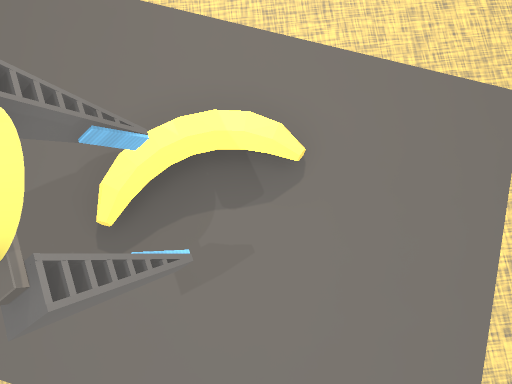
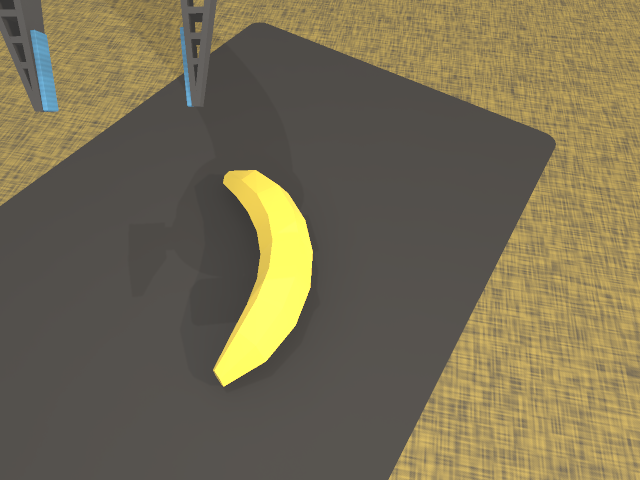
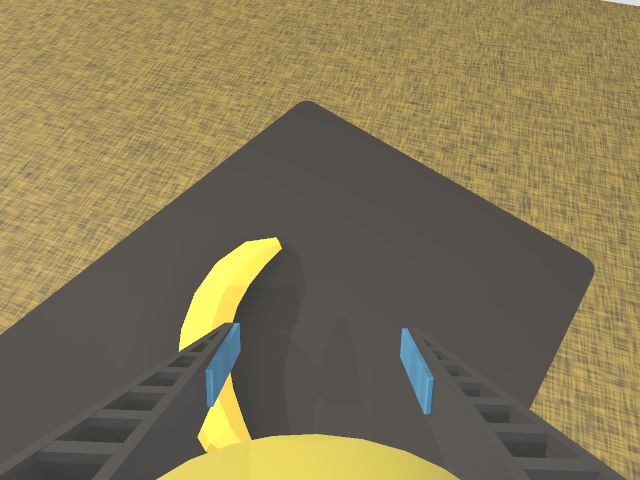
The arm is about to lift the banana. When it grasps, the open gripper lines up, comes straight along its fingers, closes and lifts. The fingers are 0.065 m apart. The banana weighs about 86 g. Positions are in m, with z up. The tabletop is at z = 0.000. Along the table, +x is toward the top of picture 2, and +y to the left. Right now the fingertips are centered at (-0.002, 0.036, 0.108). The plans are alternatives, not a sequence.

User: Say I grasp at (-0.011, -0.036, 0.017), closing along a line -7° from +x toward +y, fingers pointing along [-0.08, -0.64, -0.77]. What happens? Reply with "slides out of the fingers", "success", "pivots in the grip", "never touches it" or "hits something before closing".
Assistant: hits something before closing

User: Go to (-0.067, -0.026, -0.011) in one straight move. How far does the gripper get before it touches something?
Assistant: About 0.095 m

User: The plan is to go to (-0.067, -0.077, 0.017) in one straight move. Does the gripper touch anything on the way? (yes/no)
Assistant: yes

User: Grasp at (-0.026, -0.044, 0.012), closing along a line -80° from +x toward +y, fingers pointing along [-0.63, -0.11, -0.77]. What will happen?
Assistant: It's held firmly, and lifts cleanly.

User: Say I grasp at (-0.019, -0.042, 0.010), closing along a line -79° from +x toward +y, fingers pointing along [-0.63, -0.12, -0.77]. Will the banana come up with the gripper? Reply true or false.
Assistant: true

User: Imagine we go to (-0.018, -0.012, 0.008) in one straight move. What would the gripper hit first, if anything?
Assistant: The banana

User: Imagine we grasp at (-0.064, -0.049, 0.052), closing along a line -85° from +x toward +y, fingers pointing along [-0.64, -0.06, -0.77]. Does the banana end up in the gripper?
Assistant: No.

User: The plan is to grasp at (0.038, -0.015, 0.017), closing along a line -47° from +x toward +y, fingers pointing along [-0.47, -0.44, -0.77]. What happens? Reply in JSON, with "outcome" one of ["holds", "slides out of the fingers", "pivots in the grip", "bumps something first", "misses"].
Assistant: {"outcome": "slides out of the fingers"}

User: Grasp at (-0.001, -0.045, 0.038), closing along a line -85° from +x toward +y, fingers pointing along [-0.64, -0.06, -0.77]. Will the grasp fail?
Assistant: Yes

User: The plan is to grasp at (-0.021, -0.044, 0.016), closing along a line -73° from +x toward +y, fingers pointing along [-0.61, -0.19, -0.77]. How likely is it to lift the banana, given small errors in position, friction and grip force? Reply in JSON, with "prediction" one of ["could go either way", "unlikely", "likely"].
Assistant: {"prediction": "could go either way"}
